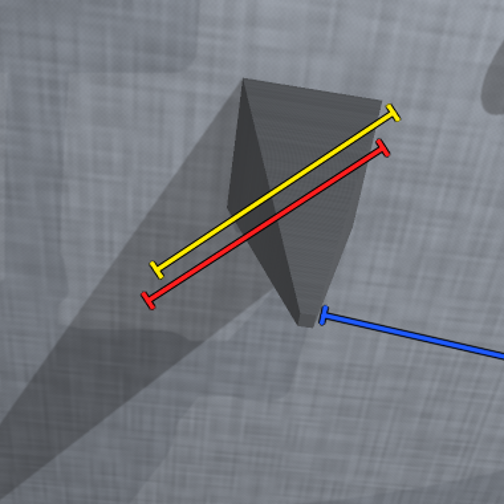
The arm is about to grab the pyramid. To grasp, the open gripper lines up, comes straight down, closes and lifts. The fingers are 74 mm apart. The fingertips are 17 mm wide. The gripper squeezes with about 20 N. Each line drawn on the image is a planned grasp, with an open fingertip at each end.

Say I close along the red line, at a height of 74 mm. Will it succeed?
No
